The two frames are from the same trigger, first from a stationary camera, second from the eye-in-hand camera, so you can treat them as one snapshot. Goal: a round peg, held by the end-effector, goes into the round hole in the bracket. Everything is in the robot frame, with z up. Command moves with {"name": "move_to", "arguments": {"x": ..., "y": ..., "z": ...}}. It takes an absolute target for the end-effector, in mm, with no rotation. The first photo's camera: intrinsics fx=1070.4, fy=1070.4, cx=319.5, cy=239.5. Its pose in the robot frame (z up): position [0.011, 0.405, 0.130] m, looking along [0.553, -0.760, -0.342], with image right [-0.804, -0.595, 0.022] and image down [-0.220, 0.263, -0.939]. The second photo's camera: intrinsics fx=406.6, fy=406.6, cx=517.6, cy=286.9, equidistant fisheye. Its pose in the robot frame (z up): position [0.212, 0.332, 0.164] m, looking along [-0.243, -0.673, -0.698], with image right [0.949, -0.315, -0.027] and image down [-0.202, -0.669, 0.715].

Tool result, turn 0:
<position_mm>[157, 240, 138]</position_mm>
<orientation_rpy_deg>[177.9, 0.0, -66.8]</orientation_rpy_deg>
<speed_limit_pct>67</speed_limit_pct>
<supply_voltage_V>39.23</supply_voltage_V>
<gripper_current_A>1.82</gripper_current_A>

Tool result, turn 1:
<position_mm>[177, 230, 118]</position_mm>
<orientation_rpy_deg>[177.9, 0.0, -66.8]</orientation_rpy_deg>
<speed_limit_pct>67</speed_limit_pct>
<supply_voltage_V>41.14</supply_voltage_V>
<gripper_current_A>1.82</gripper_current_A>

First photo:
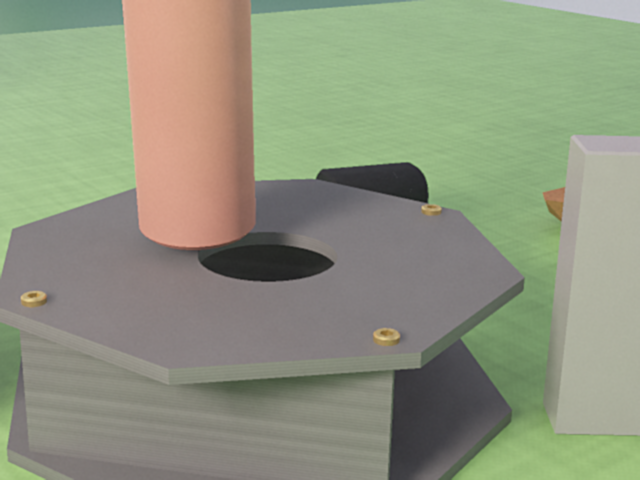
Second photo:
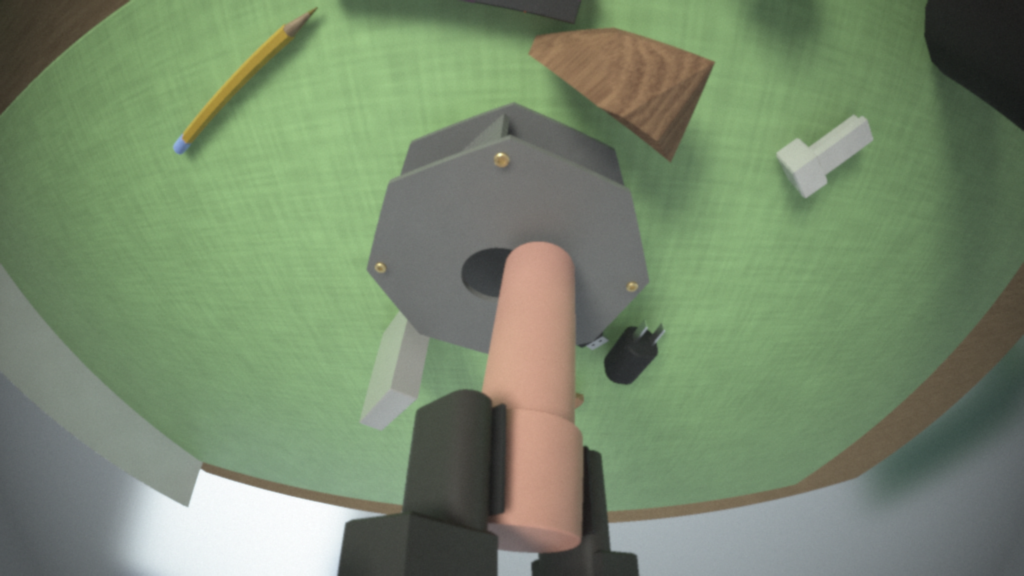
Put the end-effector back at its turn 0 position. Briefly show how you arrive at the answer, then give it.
Now at [177, 230, 118]
Move by [-20, 10, 20]
x: 177 - 20 = 157
y: 230 + 10 = 240
z: 118 + 20 = 138
=> {"name": "move_to", "arguments": {"x": 157, "y": 240, "z": 138}}

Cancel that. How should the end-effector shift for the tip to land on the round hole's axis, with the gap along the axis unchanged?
{"name": "move_to", "arguments": {"x": 158, "y": 227, "z": 118}}
